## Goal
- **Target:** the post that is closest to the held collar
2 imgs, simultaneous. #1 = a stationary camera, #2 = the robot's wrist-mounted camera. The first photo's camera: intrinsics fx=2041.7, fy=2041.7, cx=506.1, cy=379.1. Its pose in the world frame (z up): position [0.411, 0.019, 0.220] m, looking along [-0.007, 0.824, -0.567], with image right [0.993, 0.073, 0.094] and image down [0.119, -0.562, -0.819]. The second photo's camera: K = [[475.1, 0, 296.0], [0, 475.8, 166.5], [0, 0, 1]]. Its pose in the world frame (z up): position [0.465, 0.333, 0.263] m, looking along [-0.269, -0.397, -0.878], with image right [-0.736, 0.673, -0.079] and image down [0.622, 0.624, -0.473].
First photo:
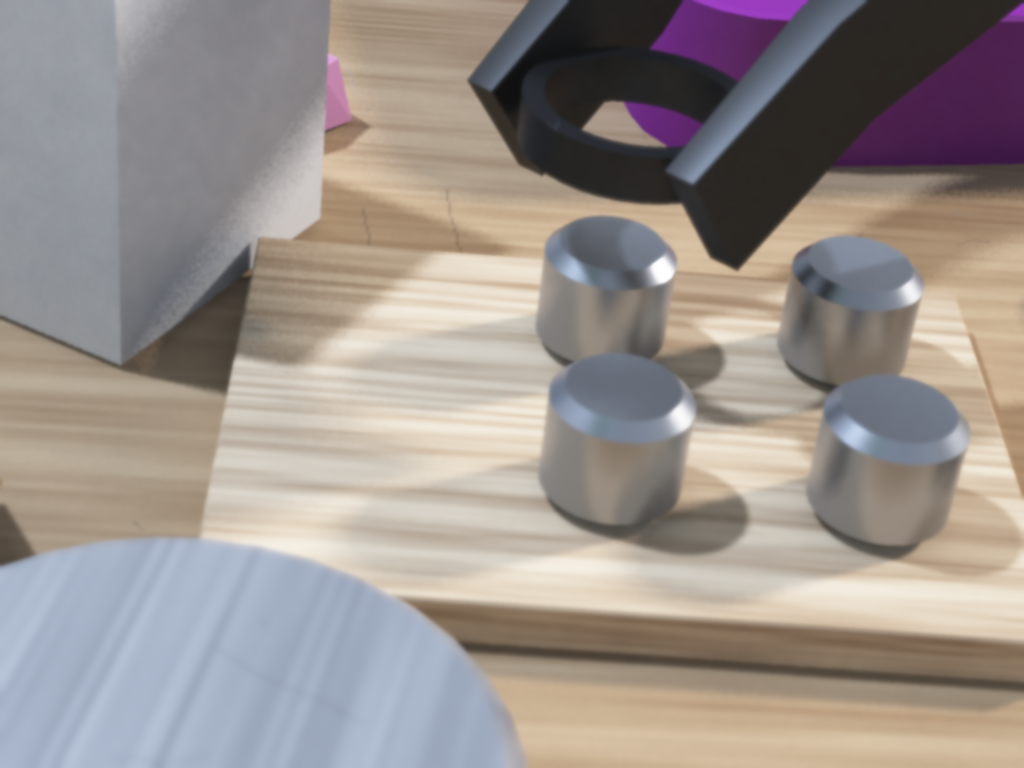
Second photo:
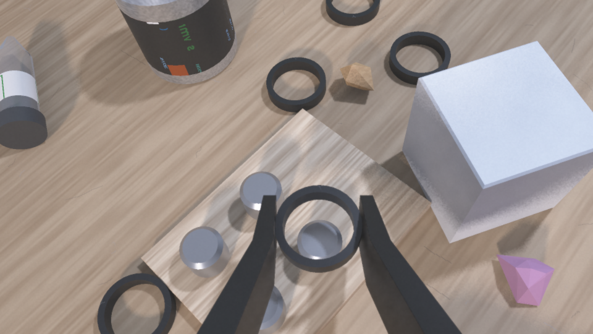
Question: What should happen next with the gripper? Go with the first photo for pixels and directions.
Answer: It's lined up and straight, so guide it straight on.

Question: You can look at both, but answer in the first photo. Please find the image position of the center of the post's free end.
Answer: [612, 242]

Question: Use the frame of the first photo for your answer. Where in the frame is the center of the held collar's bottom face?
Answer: [634, 146]

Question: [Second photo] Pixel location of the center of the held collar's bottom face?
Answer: [318, 231]

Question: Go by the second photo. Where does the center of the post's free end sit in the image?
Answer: [319, 239]

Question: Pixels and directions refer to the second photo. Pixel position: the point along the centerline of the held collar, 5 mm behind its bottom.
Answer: [318, 226]

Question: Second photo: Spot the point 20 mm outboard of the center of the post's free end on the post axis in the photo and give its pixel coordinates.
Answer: [317, 222]

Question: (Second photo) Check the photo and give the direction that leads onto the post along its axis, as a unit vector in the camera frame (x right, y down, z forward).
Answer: [0.08, 0.47, 0.88]

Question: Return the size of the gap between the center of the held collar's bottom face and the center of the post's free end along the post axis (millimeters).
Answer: 15.3 mm

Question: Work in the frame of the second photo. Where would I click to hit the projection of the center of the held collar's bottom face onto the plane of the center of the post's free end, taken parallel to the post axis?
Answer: [320, 243]

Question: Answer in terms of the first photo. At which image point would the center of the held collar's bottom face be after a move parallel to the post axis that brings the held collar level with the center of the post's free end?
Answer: [620, 237]
